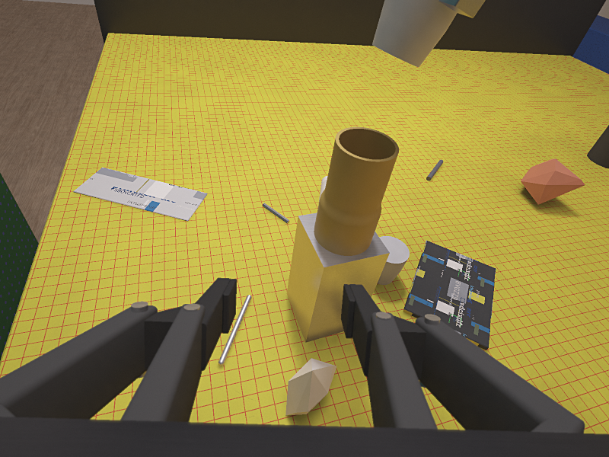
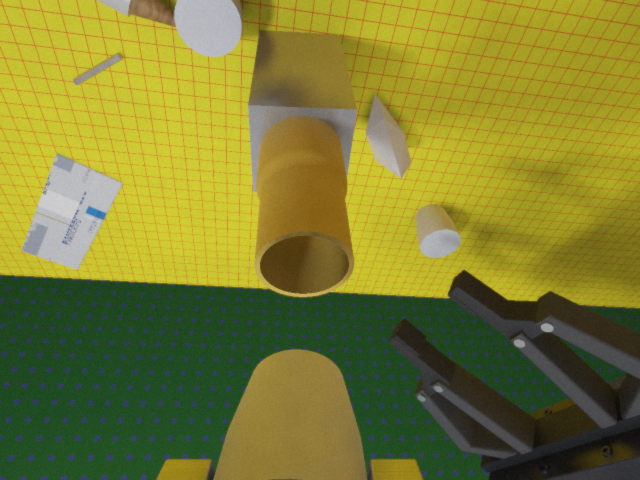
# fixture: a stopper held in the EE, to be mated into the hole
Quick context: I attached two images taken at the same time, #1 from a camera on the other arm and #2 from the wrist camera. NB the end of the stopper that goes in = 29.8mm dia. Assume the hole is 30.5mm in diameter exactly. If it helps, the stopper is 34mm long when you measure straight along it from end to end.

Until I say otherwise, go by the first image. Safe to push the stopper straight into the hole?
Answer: No. Swing the stopper's back end 12 deg left and 14 deg closer to the camera, pivoting on its leading end. Move the stopper 2 mm left and 5 mm closer to the camera. Then push it straight in.

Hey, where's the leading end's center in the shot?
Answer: (395, 55)

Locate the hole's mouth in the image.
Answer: (367, 143)

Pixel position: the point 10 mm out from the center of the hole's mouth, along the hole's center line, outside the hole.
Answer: (371, 126)

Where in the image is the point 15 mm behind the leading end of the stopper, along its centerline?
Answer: (412, 21)

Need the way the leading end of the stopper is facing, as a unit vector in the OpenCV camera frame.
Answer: [-0.39, 0.79, 0.48]

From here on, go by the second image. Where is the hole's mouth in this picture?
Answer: (304, 267)

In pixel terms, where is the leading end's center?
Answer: (297, 384)

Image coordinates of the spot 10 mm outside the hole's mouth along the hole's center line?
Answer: (305, 290)

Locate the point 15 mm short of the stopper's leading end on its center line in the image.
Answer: (294, 436)

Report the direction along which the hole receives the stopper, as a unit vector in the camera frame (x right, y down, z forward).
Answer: [-0.05, -0.72, 0.70]

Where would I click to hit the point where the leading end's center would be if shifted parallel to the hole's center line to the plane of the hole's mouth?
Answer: (296, 257)

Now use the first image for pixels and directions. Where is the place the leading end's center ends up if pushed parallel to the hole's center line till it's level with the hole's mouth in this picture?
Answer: (372, 139)
